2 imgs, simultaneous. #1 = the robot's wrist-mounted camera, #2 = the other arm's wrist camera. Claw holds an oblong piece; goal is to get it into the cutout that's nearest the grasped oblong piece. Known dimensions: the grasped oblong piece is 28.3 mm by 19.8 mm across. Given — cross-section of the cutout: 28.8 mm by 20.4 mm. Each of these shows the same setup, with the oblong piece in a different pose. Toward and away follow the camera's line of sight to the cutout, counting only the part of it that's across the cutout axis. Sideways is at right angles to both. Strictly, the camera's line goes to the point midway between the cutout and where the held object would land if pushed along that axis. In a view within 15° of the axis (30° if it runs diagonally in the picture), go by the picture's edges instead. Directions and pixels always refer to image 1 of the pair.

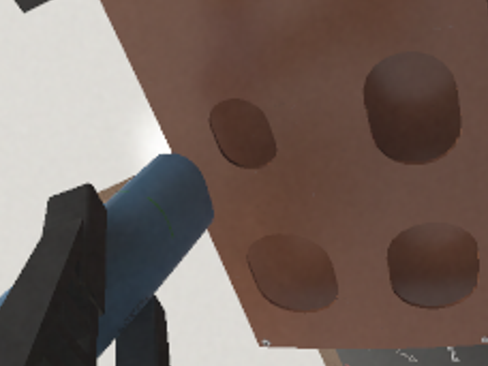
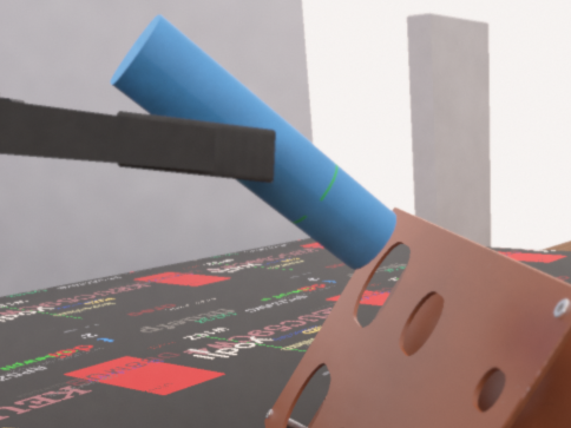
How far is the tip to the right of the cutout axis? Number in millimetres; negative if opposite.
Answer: -10
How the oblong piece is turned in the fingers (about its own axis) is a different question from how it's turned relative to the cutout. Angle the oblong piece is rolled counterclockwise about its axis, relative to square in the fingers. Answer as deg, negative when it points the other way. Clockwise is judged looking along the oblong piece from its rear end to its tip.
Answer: 1

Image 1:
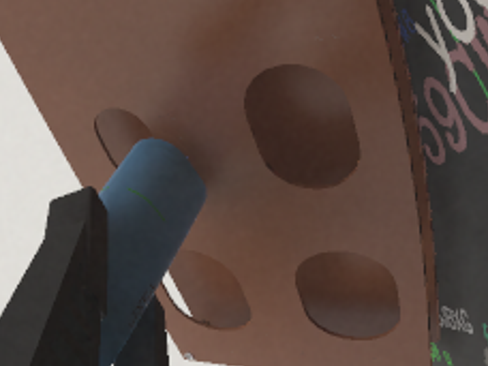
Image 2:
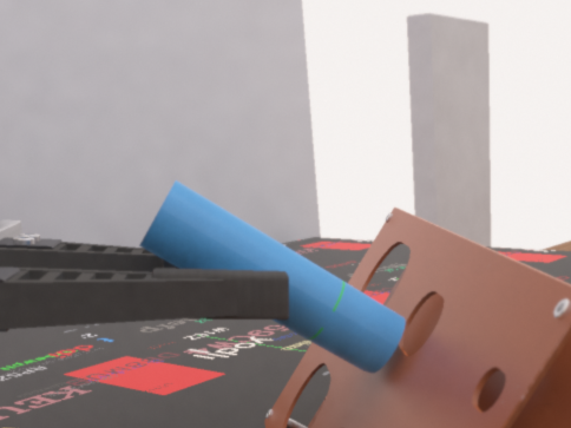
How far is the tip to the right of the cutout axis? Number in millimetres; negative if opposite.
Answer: 15
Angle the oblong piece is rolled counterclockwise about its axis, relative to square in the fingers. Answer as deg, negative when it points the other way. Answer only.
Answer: 13

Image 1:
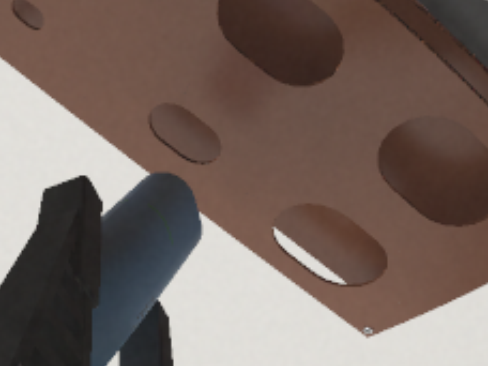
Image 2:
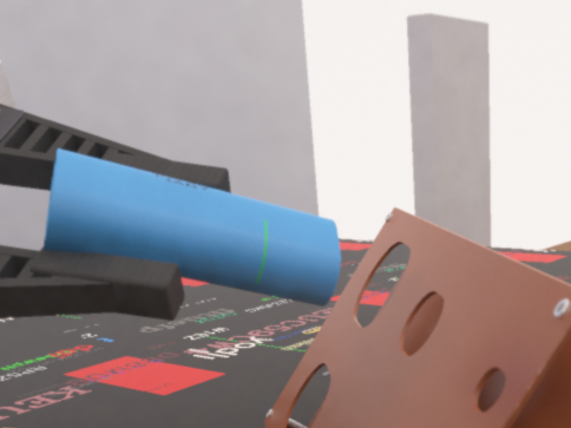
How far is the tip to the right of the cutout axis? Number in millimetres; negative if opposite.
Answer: 9
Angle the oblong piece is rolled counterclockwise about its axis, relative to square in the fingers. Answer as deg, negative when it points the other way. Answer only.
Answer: 0

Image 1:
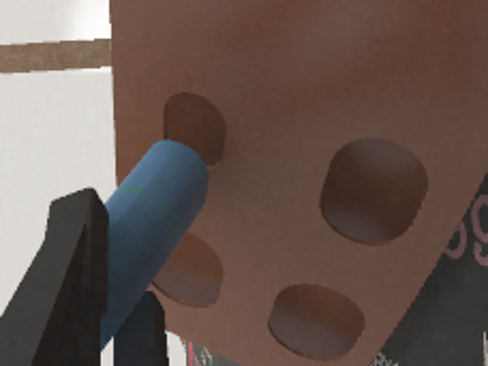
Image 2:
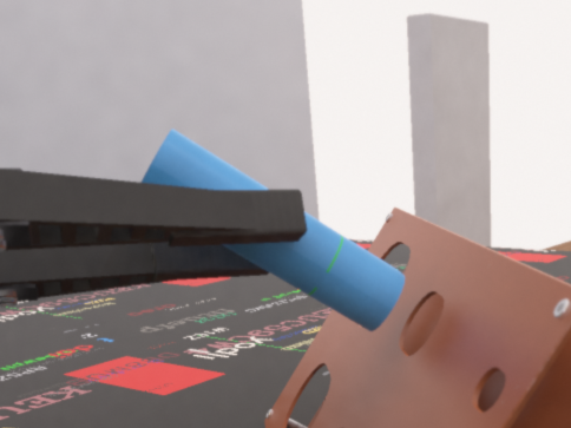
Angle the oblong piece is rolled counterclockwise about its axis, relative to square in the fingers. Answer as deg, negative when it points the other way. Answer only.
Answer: -26

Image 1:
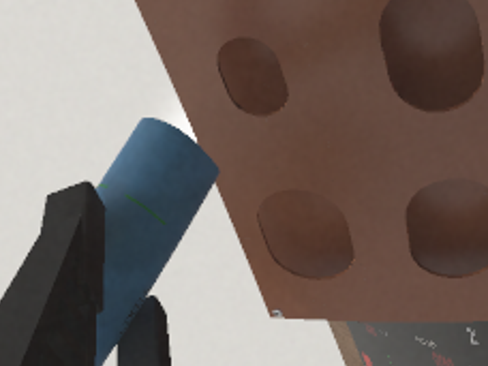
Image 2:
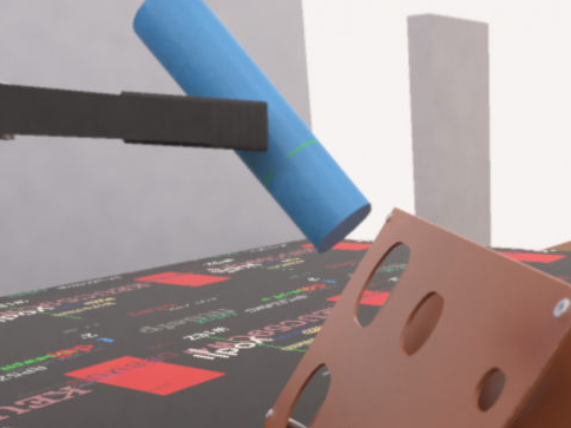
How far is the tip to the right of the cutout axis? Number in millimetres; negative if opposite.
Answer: -9
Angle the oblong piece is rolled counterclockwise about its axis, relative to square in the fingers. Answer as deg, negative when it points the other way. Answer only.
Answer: 1
